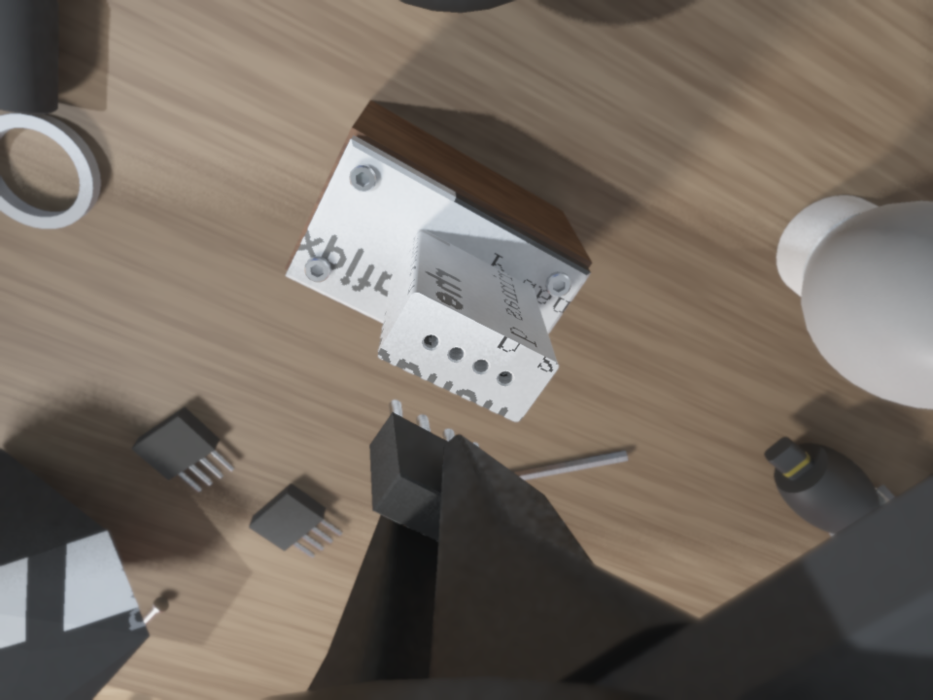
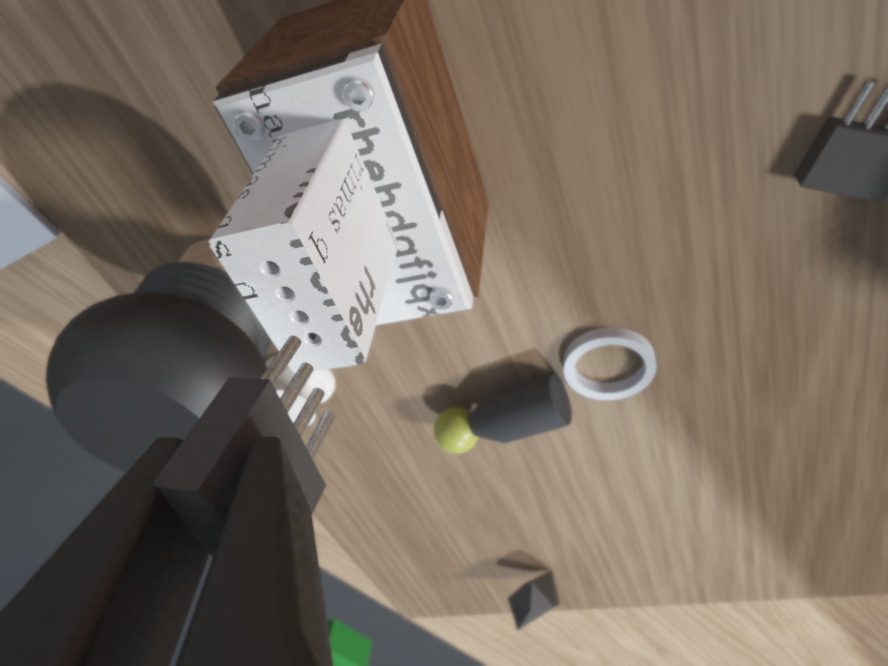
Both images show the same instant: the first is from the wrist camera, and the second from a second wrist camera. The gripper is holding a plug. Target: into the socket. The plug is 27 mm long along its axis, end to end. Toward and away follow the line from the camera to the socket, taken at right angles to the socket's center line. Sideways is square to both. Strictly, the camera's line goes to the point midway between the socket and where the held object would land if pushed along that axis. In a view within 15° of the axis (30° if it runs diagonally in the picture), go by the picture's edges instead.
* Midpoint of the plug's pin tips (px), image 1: (435, 427)
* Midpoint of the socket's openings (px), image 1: (469, 360)
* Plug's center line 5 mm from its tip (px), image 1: (438, 442)
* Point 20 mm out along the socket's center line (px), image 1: (474, 424)
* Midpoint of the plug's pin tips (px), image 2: (313, 379)
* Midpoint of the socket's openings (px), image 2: (292, 306)
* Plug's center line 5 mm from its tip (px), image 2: (298, 405)
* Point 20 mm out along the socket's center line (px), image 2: (251, 398)
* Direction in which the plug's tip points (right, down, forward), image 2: [0.27, -0.66, 0.71]
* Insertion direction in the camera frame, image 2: [0.11, -0.68, 0.73]
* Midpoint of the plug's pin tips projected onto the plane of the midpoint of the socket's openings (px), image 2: (336, 314)
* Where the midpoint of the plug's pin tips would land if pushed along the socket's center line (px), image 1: (435, 380)
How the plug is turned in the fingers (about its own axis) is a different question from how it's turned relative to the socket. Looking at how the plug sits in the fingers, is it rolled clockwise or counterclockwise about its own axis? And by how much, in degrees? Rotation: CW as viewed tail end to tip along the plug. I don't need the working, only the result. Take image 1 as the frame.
Counterclockwise, 7 degrees
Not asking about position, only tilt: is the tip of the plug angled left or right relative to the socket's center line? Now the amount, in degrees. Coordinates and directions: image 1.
Left, 7 degrees
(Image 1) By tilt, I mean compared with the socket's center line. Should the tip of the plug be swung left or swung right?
It should be swung right.
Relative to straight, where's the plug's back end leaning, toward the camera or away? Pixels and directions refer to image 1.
It's leaning toward the camera.
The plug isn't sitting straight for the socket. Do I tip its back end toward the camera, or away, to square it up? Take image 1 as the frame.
Away
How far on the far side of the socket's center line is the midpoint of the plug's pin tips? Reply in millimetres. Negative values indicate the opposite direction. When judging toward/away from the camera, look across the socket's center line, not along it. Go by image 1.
4
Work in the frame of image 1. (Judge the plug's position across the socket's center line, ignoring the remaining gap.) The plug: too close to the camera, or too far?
Too far
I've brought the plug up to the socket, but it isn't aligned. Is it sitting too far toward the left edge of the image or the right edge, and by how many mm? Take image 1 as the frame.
The left edge, 6 mm
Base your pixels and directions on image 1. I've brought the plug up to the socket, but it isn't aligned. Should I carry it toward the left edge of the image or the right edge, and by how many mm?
The right edge, 6 mm
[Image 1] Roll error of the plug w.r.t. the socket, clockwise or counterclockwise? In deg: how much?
Clockwise, 5 degrees
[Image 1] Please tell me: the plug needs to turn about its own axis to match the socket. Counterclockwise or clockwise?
Counterclockwise
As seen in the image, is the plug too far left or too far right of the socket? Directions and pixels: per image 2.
Too far right
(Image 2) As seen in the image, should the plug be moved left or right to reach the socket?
Left
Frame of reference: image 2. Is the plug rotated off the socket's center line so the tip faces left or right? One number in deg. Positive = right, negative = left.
9
